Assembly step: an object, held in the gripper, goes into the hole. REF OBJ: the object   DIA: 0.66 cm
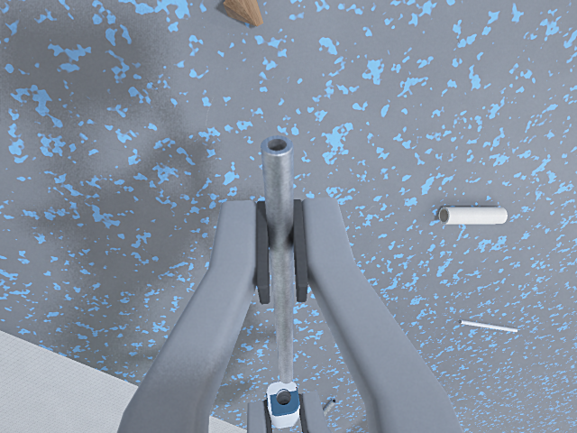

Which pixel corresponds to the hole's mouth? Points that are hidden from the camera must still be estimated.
(283, 396)

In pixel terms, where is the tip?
(286, 376)

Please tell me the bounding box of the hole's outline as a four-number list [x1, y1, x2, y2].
[276, 388, 291, 405]

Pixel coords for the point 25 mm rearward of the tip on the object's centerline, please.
(285, 356)

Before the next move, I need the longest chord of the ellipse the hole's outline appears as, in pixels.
16

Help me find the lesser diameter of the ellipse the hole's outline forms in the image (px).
15

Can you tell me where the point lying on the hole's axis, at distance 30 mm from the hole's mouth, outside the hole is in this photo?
(281, 380)

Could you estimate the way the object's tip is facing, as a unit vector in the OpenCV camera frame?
[0.01, 0.66, 0.75]

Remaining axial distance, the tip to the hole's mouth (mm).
Can't tell exactly from nearly end-on: probably 13 to 35 mm. A side view would help.

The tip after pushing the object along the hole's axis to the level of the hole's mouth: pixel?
(287, 388)

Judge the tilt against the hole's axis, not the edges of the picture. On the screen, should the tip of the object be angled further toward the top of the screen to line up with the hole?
Yes

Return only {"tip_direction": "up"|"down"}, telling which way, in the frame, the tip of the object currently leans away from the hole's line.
{"tip_direction": "down"}

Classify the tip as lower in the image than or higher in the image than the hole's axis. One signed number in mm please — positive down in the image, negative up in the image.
-3.9

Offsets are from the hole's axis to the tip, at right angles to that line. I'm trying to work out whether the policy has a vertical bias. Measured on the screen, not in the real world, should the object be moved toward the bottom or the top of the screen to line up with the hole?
Bottom
